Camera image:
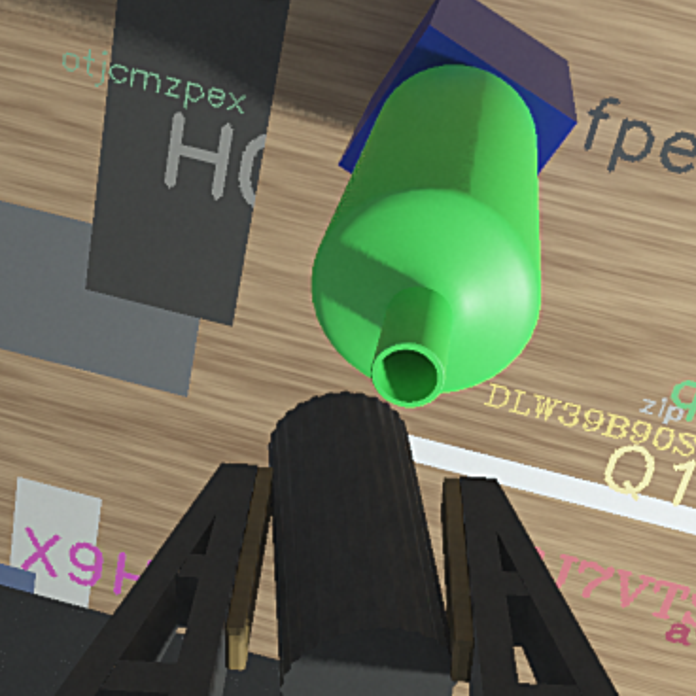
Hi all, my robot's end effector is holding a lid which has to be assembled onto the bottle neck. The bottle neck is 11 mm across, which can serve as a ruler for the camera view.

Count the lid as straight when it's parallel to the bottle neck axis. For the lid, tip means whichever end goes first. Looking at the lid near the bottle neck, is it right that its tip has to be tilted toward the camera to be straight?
No
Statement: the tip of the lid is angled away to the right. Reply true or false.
false
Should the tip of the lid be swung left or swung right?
It should be swung right.
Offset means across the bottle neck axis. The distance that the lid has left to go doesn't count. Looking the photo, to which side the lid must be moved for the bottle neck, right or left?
Right
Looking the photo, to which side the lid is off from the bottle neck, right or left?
Left
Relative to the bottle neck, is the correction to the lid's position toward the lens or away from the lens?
Away from the lens
